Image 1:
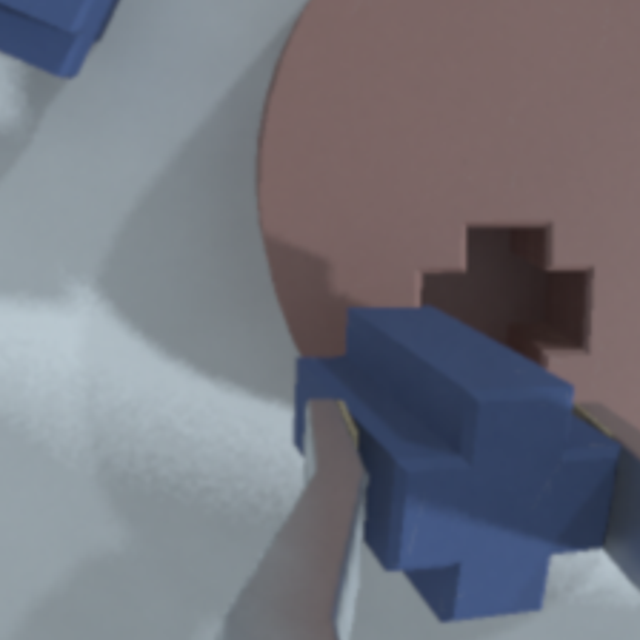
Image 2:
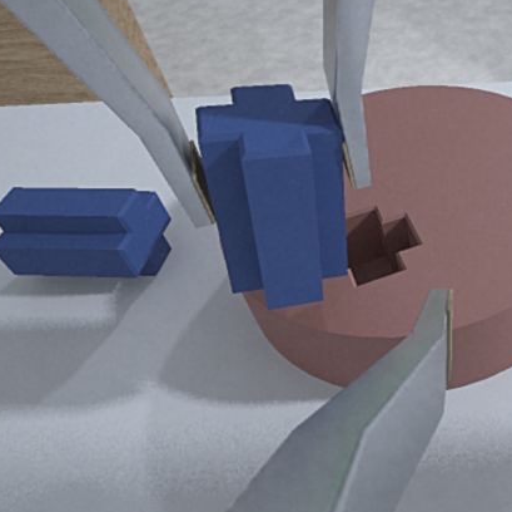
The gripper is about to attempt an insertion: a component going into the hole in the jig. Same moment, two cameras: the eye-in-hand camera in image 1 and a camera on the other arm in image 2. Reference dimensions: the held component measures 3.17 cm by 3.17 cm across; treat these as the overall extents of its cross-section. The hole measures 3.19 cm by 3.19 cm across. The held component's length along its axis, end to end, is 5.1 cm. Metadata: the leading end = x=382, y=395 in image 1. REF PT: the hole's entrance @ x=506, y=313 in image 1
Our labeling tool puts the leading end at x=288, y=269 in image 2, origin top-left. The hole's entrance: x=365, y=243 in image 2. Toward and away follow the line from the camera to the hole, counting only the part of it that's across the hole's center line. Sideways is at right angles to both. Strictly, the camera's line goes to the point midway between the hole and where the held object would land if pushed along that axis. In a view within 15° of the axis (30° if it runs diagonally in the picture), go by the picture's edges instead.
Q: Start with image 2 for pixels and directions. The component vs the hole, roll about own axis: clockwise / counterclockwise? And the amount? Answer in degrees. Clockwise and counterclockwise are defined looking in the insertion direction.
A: 3° clockwise
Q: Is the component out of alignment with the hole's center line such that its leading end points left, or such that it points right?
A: left
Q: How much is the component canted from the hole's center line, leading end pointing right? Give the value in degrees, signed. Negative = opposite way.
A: -10
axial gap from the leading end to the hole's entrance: 10.8 mm
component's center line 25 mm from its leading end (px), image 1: x=436, y=443
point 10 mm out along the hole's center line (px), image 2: x=359, y=221
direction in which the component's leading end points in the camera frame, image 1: [-0.18, -0.26, 0.95]
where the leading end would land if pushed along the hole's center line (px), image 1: x=373, y=378
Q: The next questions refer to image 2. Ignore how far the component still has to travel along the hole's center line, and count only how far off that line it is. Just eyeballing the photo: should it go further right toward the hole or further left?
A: It should go further right.
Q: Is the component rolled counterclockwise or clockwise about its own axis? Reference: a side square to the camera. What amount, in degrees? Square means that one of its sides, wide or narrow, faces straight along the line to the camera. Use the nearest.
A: 3° counterclockwise
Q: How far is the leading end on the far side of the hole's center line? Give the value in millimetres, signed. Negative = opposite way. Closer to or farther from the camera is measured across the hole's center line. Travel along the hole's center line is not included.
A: -12.0
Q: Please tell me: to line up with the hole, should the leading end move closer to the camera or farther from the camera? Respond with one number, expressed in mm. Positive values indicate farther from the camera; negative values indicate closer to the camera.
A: +12.0
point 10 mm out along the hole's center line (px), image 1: x=521, y=325
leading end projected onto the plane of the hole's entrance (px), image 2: x=298, y=293
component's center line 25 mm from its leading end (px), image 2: x=279, y=201
